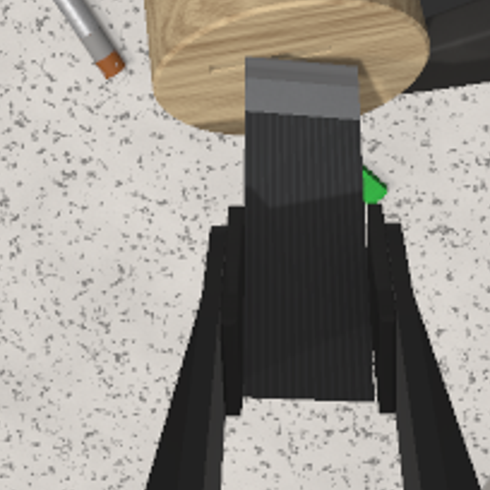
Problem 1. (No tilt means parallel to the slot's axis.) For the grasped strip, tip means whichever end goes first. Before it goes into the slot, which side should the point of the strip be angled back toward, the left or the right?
It should be angled back toward the left.

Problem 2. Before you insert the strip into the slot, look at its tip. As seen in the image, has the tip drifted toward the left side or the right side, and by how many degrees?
The right side, 8 degrees

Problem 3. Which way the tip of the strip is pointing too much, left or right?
It points too much to the right.

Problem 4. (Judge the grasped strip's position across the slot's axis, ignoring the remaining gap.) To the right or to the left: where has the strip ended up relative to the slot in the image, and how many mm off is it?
To the right, 5.1 mm

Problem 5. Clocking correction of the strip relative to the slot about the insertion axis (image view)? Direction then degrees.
CCW 17 deg

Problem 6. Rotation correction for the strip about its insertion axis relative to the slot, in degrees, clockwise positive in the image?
-17

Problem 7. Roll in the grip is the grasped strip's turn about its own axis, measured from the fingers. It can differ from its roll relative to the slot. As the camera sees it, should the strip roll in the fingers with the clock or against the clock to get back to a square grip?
against the clock

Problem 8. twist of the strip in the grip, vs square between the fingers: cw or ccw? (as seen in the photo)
cw

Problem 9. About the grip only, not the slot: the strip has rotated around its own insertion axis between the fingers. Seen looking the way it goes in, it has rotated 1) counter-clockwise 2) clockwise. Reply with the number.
2
